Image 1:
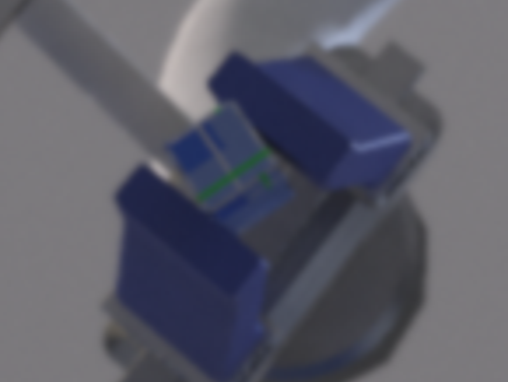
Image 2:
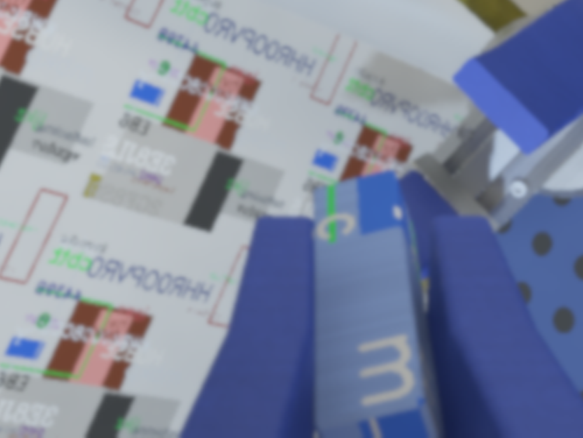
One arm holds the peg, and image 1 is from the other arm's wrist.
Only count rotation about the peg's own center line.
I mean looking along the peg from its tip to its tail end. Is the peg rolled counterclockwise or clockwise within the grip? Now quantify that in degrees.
Clockwise, 17°

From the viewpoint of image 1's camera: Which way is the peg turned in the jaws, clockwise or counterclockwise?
Clockwise
